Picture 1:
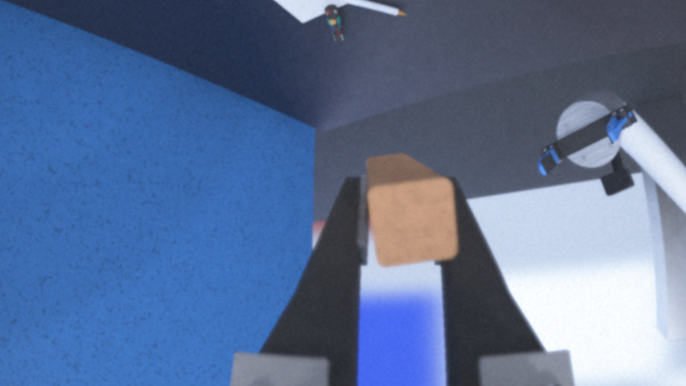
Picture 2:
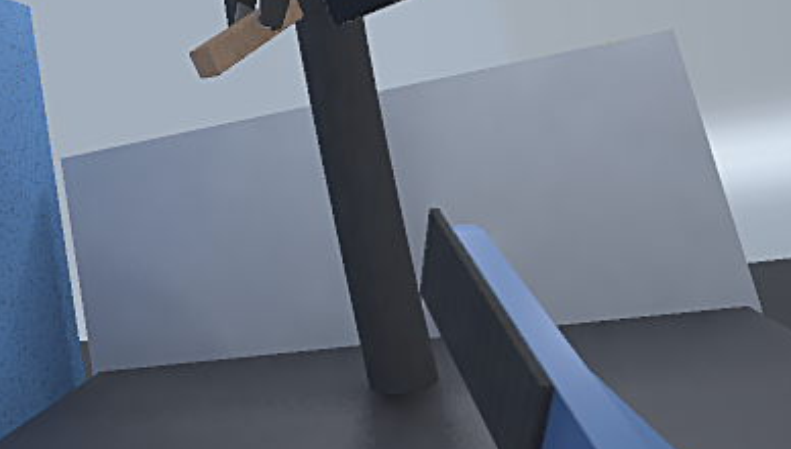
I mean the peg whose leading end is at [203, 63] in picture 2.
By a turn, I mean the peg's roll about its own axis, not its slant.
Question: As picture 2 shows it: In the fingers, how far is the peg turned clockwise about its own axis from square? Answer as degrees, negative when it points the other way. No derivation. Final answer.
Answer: 6.7
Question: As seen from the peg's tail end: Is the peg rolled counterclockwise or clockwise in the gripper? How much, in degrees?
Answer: Counterclockwise, 6.7°
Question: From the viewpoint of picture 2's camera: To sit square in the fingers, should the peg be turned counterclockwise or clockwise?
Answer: Counterclockwise
